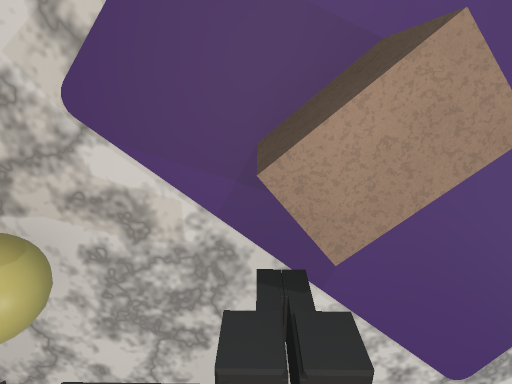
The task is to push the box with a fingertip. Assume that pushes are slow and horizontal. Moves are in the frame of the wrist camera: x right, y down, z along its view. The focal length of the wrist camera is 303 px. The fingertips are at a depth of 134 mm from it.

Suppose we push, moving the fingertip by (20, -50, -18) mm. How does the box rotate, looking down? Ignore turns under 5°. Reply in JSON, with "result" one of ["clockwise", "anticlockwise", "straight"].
{"result": "straight"}

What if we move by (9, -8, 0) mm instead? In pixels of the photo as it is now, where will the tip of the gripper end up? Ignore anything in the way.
(300, 272)

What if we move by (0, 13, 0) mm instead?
(280, 321)

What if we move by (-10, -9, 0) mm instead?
(256, 270)

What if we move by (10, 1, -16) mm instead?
(308, 307)
